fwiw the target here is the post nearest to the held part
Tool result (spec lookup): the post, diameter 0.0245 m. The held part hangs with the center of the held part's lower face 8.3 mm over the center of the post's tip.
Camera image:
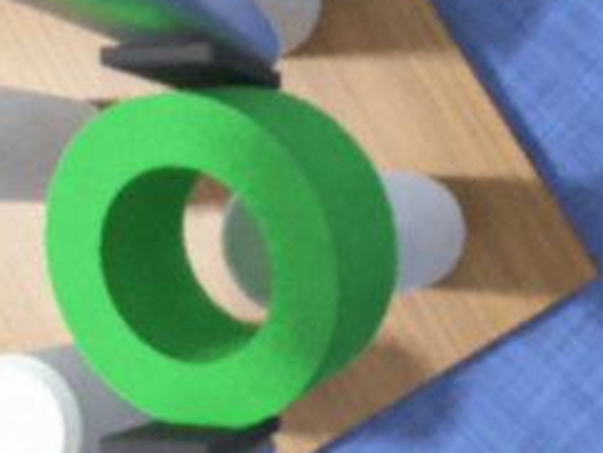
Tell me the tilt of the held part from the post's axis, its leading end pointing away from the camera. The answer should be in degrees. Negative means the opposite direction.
-7
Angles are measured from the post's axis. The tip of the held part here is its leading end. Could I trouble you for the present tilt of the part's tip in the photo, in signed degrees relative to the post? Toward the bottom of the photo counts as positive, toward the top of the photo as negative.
-9°
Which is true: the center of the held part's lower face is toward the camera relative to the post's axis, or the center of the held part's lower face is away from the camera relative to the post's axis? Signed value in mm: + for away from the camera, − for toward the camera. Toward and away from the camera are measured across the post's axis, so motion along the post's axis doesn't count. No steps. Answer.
0
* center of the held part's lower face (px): (260, 240)
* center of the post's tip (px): (287, 238)
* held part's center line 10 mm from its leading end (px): (219, 254)
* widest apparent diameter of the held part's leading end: 304 px
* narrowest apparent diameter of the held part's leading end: 255 px
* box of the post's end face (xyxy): [226, 171, 350, 305]
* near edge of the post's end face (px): (350, 234)
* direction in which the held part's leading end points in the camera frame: [0.32, -0.21, 0.92]
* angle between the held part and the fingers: 14°
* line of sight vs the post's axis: 25°
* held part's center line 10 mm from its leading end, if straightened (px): (225, 242)
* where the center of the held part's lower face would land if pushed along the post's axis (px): (285, 238)
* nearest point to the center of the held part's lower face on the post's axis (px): (261, 239)
